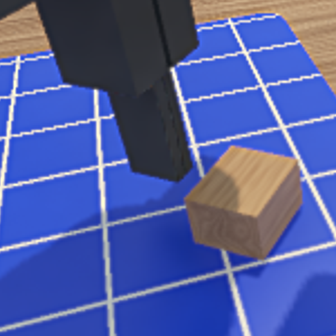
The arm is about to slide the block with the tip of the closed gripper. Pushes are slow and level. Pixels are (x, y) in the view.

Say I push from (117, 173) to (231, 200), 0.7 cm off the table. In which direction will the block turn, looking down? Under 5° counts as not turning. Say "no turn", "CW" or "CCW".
no turn
